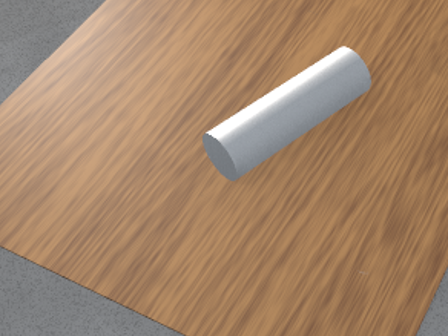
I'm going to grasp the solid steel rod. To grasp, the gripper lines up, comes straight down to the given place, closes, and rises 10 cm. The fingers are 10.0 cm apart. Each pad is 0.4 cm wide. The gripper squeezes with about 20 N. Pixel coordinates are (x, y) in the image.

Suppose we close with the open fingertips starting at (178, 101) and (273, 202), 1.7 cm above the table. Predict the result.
It swings in the fingers, since they grip too far from its center of mass.
